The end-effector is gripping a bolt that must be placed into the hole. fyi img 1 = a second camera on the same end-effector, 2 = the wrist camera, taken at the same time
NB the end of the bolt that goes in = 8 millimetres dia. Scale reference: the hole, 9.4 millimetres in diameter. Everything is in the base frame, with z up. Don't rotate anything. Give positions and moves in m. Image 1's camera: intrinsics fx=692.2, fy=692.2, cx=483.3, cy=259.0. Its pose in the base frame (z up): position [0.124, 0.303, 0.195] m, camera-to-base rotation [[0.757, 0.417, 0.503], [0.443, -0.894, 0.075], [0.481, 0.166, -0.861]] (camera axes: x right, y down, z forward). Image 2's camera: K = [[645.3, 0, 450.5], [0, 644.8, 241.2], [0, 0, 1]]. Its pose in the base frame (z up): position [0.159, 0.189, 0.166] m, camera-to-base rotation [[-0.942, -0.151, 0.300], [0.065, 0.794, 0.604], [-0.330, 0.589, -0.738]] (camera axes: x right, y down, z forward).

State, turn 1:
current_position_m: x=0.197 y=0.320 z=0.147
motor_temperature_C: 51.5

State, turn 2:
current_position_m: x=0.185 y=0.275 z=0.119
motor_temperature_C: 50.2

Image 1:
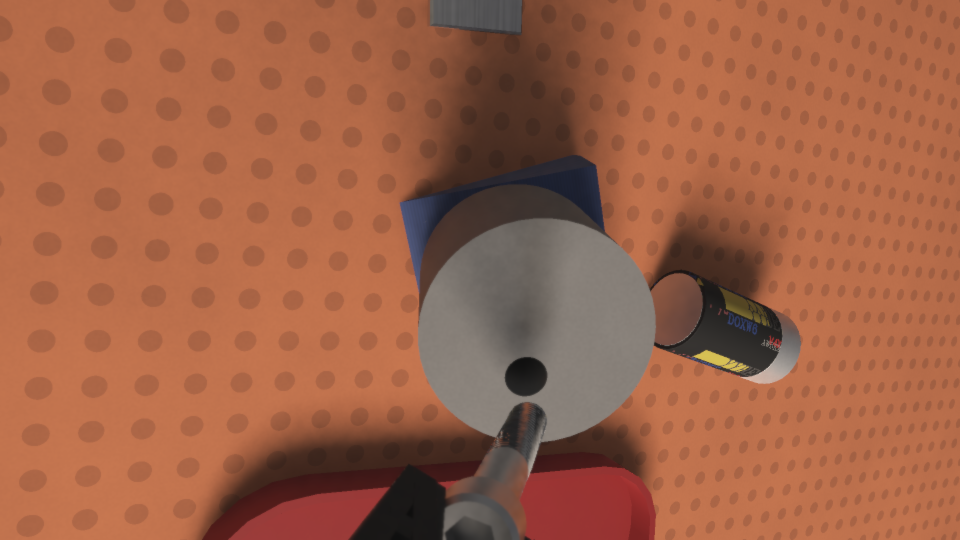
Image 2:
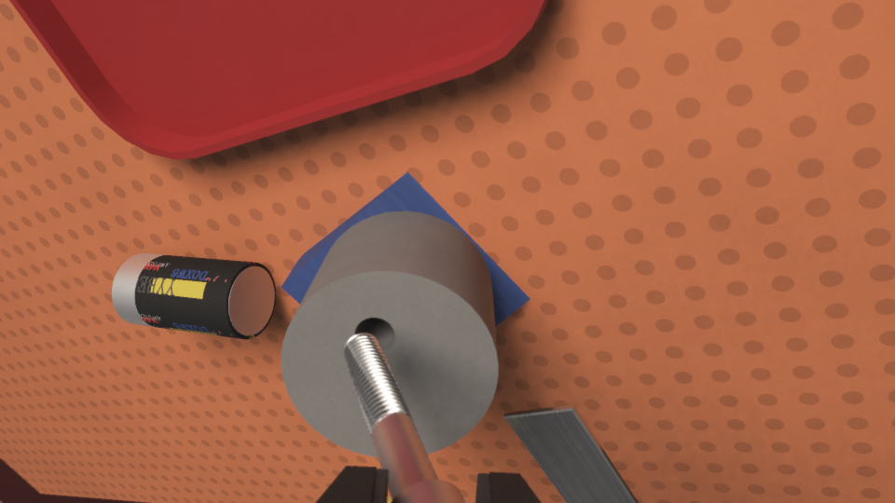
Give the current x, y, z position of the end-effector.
x=0.185 y=0.275 z=0.119

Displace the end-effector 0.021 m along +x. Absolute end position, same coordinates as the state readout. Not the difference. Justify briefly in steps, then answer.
Now at x=0.185 y=0.275 z=0.119
Move by x=0.021 y=0.000 z=0.000
x: 0.185 + 0.021 = 0.206
y: 0.275 + 0.000 = 0.275
z: 0.119 + 0.000 = 0.119
=> x=0.206 y=0.275 z=0.119
